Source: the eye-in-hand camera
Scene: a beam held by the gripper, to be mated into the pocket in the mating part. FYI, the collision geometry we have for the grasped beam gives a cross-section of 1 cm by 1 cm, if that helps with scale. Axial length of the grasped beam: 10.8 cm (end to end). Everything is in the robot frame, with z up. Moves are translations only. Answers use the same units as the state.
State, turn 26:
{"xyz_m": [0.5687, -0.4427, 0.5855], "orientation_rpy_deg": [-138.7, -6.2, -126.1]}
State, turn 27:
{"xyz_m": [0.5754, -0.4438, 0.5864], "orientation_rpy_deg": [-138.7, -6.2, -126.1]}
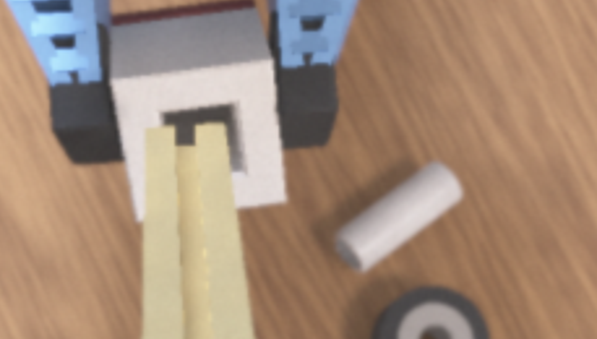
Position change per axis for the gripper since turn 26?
[0.0067, -0.0011, 0.0009]
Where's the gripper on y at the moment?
-0.4438
